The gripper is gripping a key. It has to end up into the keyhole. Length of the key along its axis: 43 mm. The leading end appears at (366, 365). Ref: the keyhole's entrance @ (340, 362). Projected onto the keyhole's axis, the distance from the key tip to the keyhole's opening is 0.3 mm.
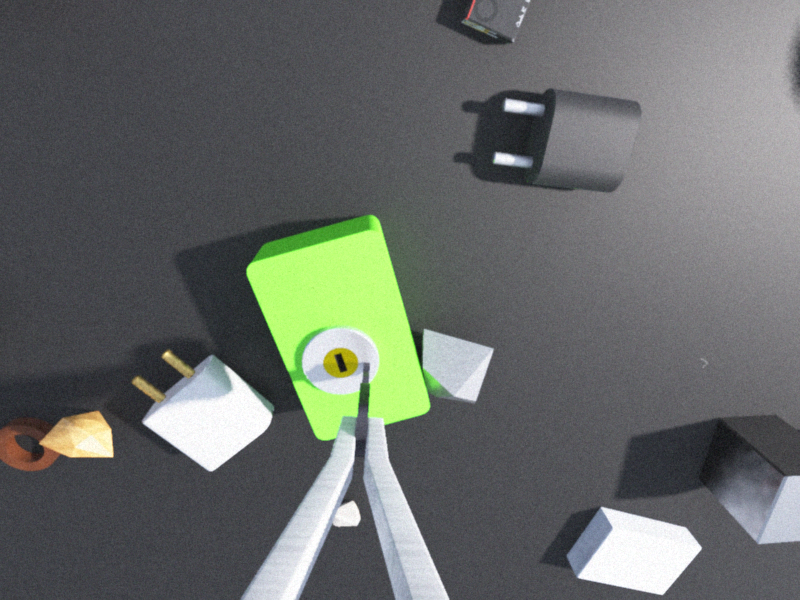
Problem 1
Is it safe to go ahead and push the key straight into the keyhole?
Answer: No. Tilt the key's back end 3 degrees right and 3 degrees toward the camera, pivoting on its leading end. Twist it 20 degrees counterclockwise, as seen from its back end. Shift the key 10 mm left and 1 mm toward the camera. Then slide it straight in.
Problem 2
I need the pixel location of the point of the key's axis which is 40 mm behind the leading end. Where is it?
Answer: (361, 433)
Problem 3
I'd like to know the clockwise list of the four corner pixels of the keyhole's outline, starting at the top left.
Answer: (333, 354), (341, 352), (347, 370), (340, 372)
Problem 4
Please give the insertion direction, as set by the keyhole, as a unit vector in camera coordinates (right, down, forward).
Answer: [-0.09, -0.39, 0.92]
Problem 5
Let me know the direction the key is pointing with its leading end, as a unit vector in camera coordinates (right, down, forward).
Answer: [-0.03, -0.43, 0.90]
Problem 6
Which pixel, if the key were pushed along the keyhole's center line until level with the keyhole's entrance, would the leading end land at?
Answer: (366, 364)
